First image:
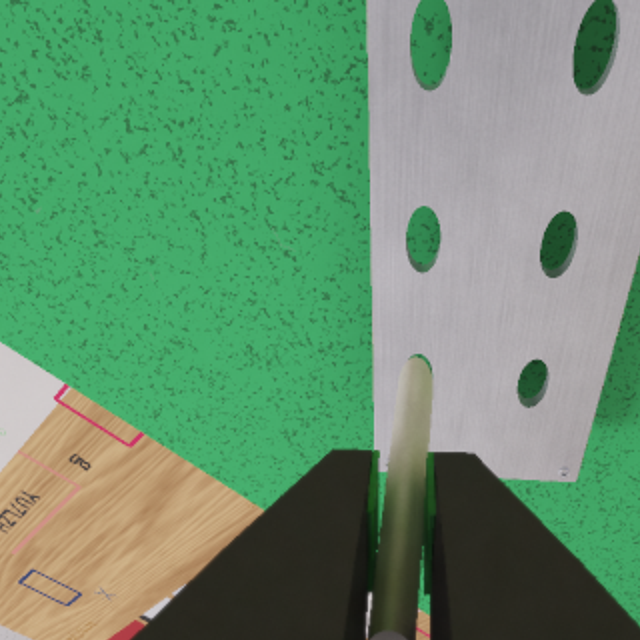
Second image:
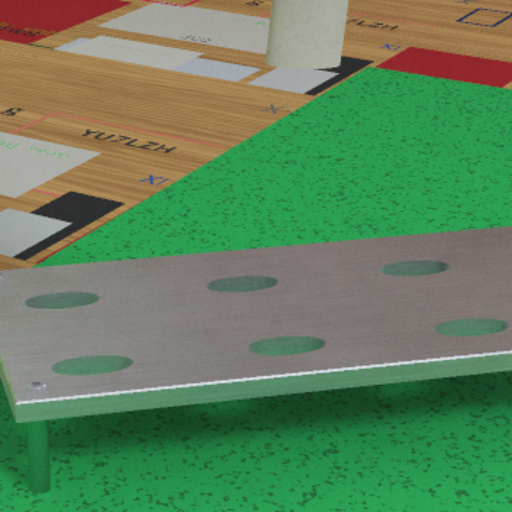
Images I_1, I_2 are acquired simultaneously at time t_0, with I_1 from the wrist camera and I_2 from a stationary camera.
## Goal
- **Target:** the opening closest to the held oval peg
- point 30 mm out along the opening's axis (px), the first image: (418, 297)
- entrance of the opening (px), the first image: (423, 240)

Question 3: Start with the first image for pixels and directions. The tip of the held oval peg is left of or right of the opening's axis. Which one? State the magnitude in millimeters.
right, 1.0 mm

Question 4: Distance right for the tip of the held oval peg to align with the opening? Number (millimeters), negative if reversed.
-1.0
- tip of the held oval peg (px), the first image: (415, 389)
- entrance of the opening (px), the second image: (286, 345)
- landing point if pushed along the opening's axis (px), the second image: (288, 343)

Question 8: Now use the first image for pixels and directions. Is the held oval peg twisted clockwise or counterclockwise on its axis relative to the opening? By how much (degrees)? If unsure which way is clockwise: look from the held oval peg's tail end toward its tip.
0.0°
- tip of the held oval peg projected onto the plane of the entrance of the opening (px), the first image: (426, 243)
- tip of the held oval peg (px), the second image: (302, 64)
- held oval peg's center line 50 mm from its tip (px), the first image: (394, 609)
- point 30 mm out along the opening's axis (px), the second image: (292, 222)
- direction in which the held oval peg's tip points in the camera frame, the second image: [-0.07, 0.87, 0.49]
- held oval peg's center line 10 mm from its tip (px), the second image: (308, 16)

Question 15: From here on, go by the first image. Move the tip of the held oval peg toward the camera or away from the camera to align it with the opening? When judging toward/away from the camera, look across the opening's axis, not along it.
toward

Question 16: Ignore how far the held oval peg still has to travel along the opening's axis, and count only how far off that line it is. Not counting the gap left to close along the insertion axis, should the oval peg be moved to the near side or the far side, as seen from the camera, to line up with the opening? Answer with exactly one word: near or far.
near

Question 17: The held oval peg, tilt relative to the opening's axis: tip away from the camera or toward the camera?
toward

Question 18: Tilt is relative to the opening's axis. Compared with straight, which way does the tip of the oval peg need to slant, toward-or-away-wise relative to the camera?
Away from the camera

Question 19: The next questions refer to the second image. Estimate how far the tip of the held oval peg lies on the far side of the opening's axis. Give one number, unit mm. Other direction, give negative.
1.1

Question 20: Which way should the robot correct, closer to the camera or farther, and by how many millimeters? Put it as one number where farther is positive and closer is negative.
-1.1 mm
